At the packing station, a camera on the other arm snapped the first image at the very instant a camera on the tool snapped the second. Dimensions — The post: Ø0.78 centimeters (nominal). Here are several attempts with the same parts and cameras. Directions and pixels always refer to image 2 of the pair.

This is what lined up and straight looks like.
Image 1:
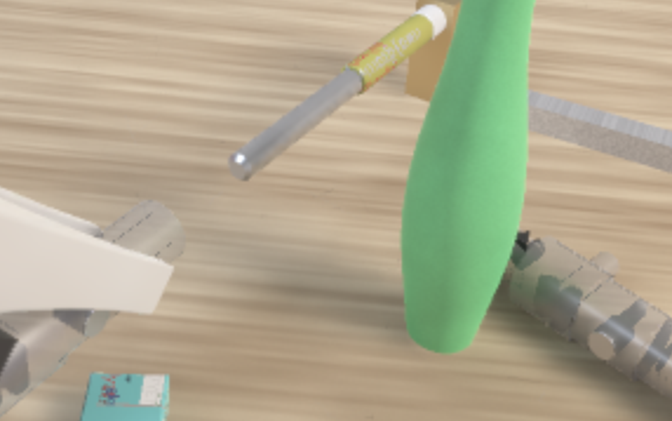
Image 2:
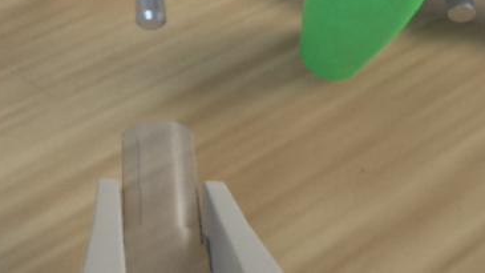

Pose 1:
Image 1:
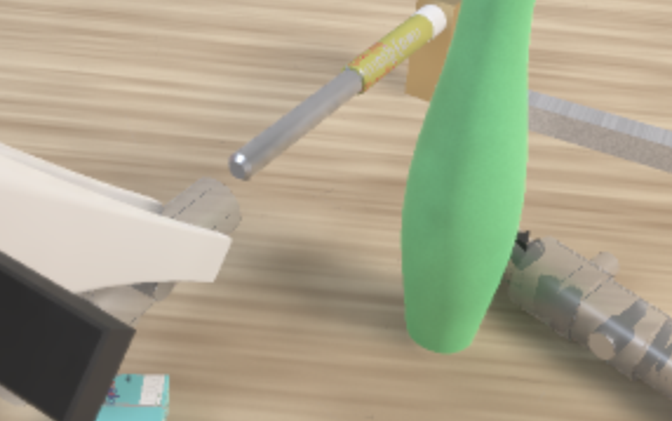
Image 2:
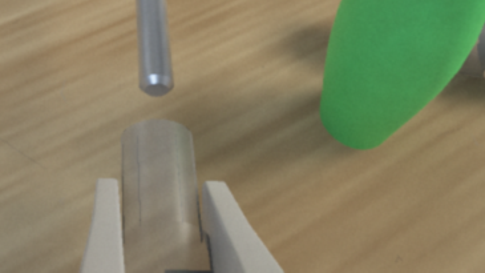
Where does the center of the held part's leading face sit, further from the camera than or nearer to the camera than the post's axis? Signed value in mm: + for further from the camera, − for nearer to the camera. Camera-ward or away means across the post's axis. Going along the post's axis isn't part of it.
6.0
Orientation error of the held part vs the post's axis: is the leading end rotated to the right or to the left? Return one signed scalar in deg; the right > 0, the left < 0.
0
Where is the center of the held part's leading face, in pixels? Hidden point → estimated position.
(156, 137)

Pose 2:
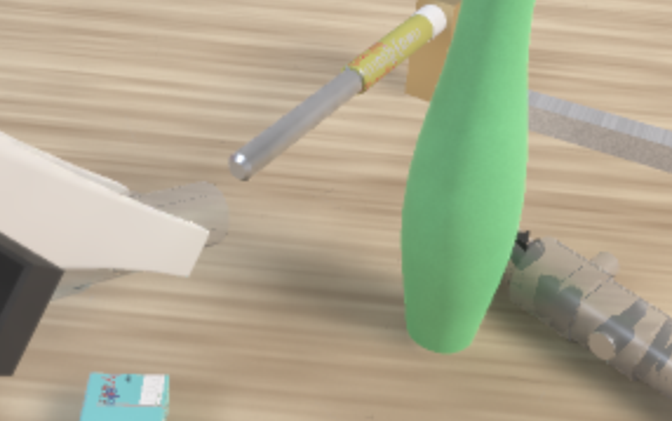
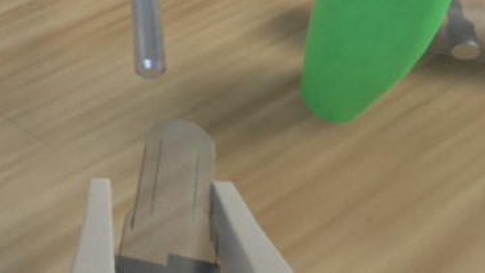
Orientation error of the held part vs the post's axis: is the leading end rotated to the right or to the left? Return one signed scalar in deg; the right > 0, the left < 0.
10
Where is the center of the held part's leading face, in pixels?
(180, 144)

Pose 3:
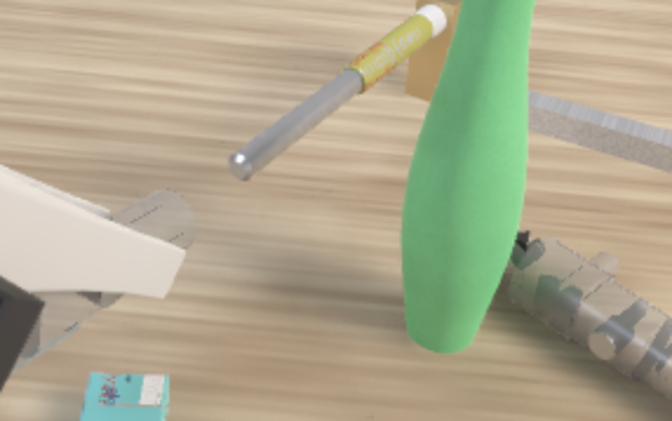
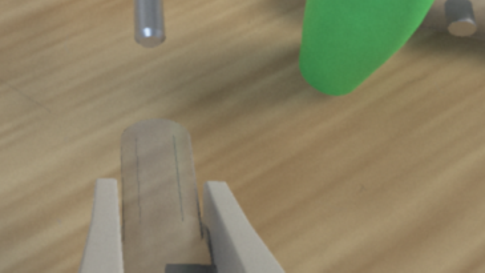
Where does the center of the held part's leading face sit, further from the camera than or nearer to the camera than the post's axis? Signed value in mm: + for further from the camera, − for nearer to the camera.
-0.1
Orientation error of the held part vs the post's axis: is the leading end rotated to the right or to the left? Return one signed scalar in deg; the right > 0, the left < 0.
-1
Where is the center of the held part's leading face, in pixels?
(155, 139)

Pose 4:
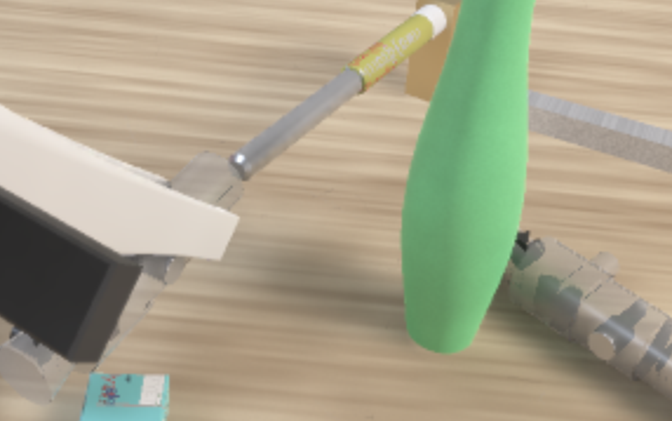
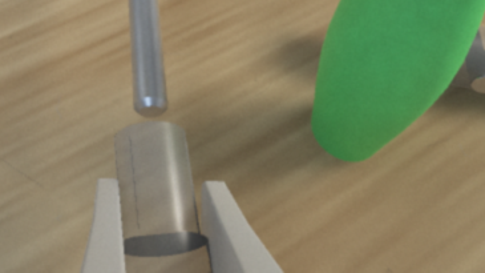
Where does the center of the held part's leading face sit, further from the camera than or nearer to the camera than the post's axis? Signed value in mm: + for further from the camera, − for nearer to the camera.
-1.2
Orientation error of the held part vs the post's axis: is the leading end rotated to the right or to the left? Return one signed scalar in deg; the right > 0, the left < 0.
-3
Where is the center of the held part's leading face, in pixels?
(149, 135)

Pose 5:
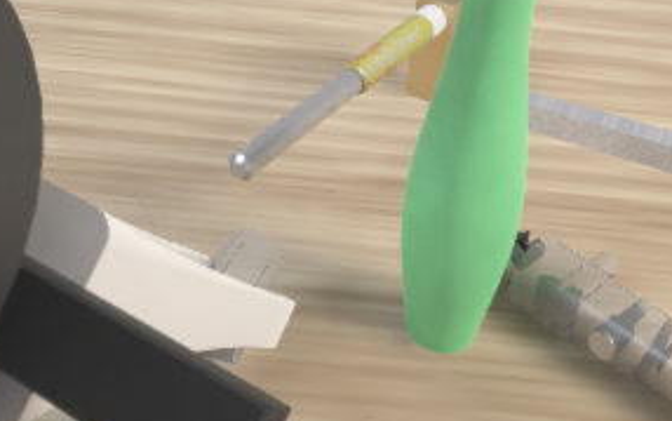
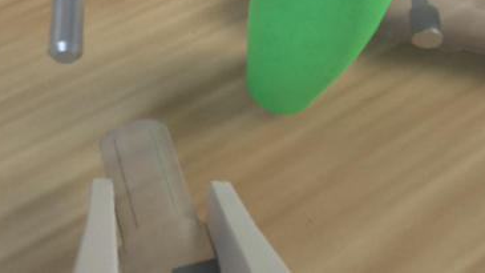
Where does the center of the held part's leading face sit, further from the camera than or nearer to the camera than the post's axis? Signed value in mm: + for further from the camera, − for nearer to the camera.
11.7
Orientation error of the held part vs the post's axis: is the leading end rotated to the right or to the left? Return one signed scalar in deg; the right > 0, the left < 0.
-14
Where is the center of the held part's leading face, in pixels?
(133, 138)
